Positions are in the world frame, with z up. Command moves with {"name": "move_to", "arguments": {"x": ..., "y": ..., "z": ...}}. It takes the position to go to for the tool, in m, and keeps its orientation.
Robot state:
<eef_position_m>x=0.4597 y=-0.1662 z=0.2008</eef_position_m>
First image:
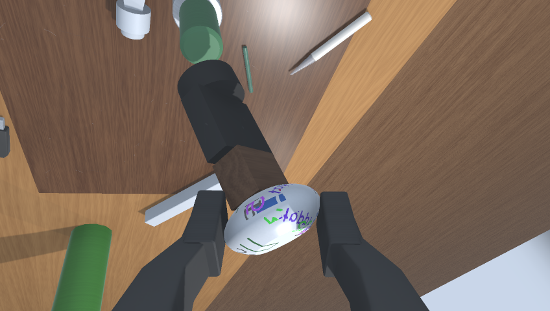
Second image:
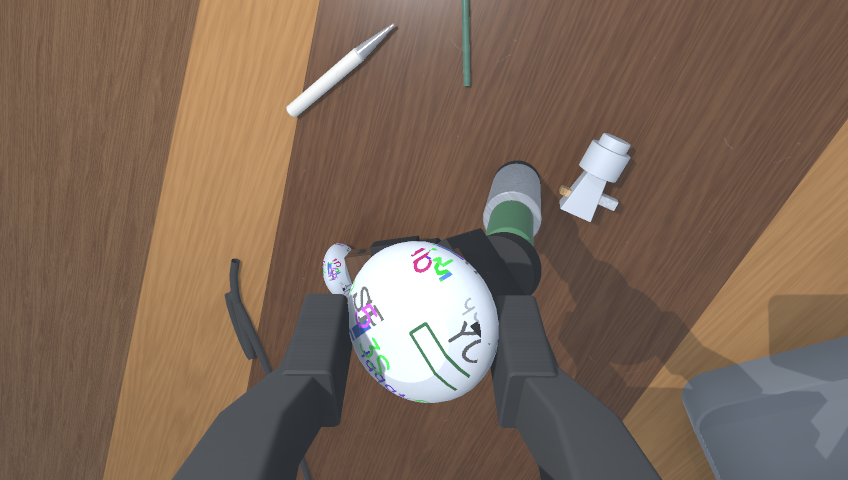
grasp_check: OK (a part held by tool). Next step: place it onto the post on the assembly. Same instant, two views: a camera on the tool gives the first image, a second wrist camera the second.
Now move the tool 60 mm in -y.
{"name": "move_to", "arguments": {"x": 0.4597, "y": -0.2262, "z": 0.2008}}

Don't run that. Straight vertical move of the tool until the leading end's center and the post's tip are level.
{"name": "move_to", "arguments": {"x": 0.4597, "y": -0.1662, "z": 0.1761}}
